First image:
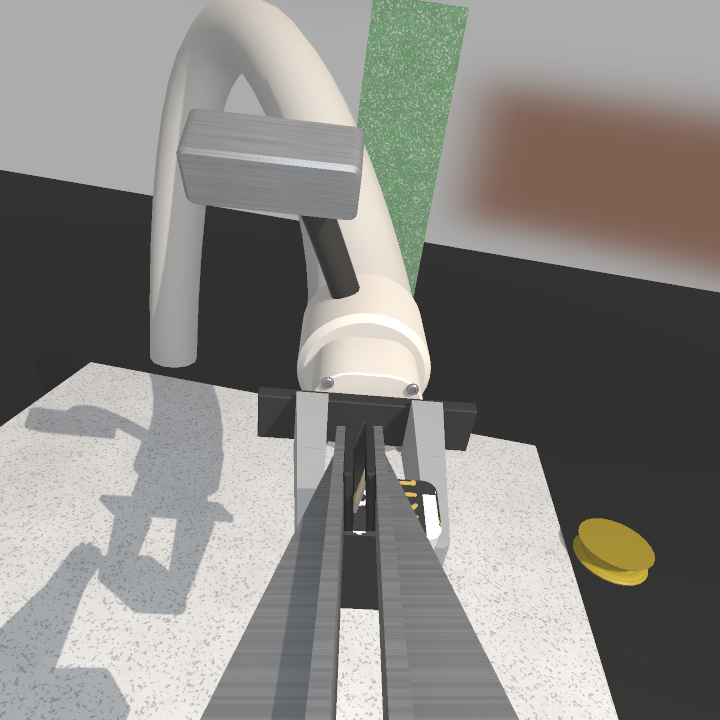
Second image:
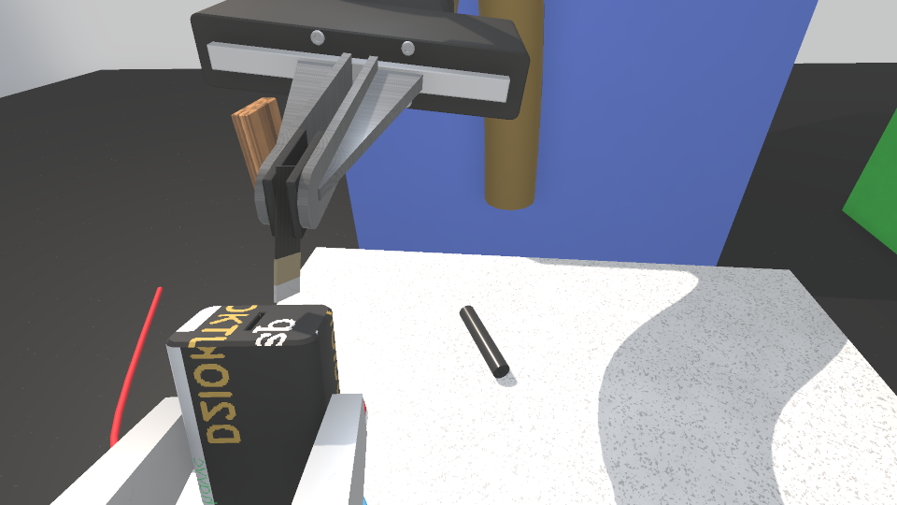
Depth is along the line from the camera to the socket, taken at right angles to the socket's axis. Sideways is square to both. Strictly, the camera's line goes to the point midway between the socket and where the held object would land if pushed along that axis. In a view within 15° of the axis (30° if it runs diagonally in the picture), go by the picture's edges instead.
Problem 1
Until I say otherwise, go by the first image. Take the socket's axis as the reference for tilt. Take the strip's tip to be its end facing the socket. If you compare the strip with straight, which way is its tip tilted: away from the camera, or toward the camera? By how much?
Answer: Away from the camera, 6 degrees
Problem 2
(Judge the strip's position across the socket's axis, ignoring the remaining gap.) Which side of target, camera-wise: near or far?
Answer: Near.
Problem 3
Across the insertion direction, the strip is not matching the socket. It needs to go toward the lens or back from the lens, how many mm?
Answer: Back from the lens, 3 mm.
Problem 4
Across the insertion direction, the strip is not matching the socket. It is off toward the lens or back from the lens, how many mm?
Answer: Toward the lens, 3 mm.
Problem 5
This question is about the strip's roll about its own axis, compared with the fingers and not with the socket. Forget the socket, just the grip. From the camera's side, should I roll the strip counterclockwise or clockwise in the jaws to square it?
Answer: counterclockwise
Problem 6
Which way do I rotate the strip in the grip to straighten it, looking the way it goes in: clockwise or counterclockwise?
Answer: counterclockwise
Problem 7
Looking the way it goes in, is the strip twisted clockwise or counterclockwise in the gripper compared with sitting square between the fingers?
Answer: It's twisted clockwise in the gripper.
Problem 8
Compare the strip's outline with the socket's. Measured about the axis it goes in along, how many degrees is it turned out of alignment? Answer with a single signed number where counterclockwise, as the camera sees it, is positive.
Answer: -18 degrees
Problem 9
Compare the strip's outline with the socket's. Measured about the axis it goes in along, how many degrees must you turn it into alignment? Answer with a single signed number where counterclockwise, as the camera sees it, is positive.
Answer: +18 degrees
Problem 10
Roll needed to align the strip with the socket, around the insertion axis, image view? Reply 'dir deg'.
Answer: ccw 18
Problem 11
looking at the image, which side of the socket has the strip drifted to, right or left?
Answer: left
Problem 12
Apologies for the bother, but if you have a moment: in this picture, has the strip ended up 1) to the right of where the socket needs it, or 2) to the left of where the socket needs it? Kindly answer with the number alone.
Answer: 2
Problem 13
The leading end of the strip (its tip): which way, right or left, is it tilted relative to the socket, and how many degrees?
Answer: Right, 5°
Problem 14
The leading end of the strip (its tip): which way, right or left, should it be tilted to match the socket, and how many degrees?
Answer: Left, 5°
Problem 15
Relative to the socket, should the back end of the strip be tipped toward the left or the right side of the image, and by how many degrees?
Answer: Toward the right side, 5 degrees
